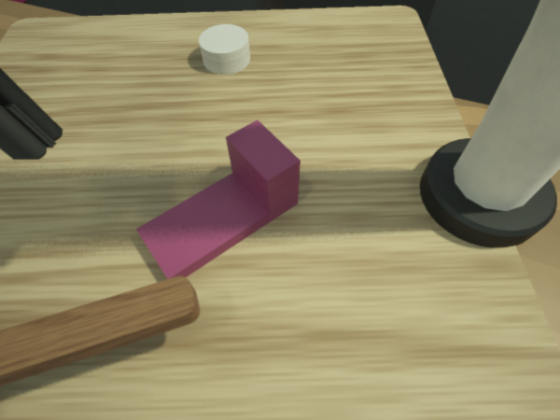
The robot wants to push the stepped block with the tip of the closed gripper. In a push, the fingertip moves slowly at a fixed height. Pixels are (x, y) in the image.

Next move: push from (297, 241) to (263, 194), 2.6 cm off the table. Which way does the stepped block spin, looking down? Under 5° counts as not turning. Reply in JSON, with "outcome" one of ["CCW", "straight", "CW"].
{"outcome": "CCW"}
